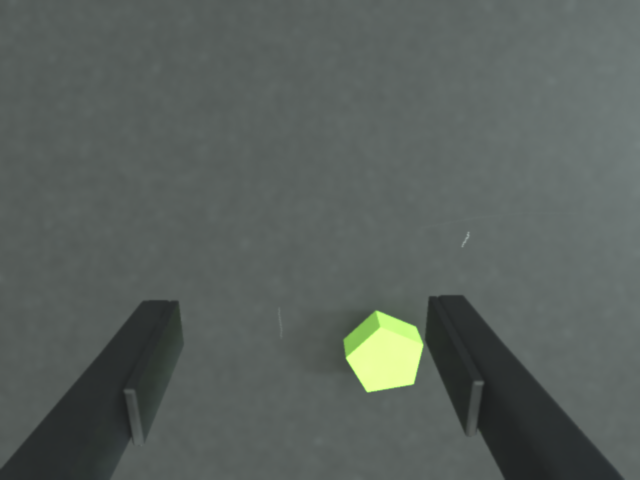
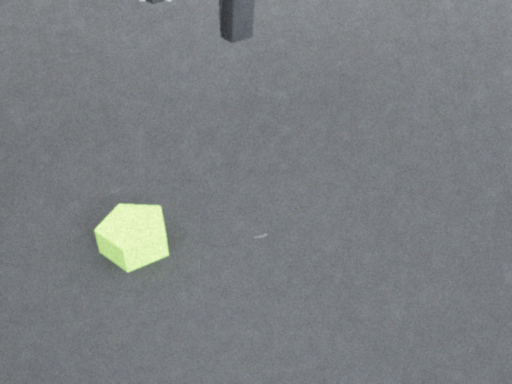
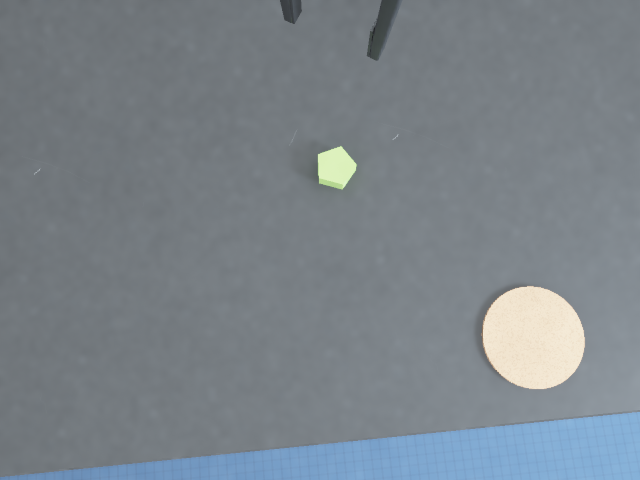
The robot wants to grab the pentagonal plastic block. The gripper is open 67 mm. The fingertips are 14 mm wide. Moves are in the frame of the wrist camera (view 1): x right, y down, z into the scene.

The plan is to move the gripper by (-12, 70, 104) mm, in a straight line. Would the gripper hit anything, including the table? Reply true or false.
false

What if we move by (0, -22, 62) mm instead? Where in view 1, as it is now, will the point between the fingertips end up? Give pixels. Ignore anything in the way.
(309, 240)

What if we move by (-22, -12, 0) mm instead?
(223, 275)
